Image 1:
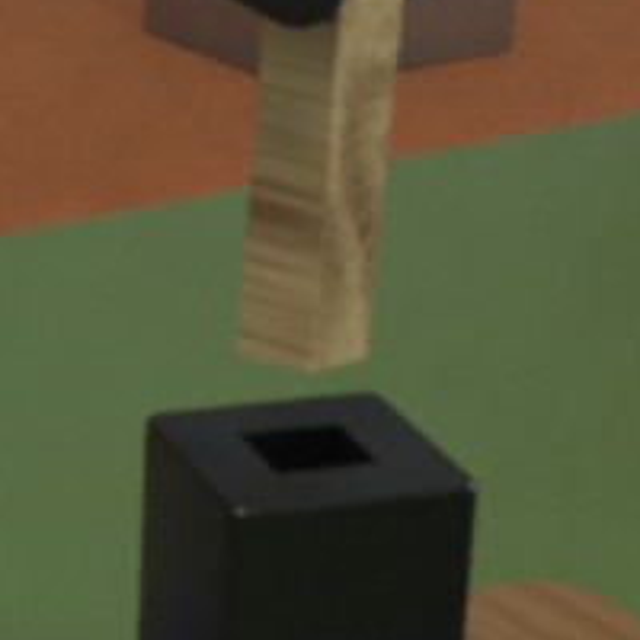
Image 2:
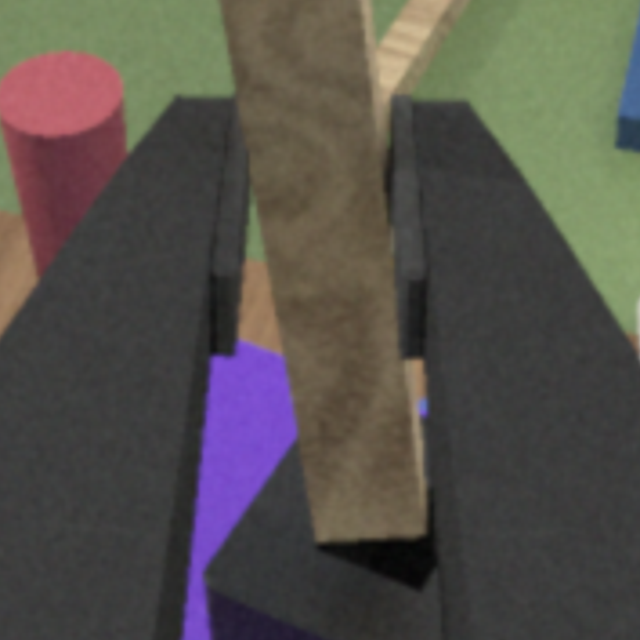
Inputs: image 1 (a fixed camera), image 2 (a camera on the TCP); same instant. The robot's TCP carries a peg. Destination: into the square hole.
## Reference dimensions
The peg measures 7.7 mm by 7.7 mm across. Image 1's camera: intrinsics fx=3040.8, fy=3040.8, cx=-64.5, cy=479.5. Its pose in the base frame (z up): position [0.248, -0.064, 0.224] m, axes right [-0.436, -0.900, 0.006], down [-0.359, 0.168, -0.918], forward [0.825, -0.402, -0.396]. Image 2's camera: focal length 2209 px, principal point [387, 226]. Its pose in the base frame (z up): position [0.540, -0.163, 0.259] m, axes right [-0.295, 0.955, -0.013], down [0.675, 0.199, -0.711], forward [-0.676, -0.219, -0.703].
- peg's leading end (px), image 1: [301, 354]
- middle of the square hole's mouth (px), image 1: [308, 447]
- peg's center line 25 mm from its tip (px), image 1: [328, 55]
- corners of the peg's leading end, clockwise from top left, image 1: [235, 350], [295, 334], [366, 357], [307, 374]
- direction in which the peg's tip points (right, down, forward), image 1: [-0.05, 0.94, 0.34]
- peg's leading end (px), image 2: [370, 494]
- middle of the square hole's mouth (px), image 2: [394, 525]
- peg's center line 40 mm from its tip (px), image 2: [308, 73]
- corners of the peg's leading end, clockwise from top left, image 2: [317, 454], [423, 448], [425, 534], [316, 541]
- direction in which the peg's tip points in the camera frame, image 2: [0.09, 0.70, 0.71]
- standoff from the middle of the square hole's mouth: 7.1 mm
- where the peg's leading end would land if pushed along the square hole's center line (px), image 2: [372, 555]
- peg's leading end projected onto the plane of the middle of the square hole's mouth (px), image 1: [296, 433]
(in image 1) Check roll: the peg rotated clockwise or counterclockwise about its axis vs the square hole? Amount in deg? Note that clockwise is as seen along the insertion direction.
counterclockwise, 28°
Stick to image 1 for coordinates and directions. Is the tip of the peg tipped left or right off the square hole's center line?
left
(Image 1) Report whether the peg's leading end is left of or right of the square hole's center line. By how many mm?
left, 1.0 mm
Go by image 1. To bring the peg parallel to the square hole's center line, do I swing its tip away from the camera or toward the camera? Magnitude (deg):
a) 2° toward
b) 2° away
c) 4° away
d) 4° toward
c
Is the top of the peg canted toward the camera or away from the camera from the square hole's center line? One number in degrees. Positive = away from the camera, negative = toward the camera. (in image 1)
4
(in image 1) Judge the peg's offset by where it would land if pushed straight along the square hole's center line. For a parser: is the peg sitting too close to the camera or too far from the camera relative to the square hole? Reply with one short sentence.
It is too far from the camera.
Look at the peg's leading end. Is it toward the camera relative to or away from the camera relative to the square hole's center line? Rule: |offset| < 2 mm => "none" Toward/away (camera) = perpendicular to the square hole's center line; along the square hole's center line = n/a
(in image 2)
toward
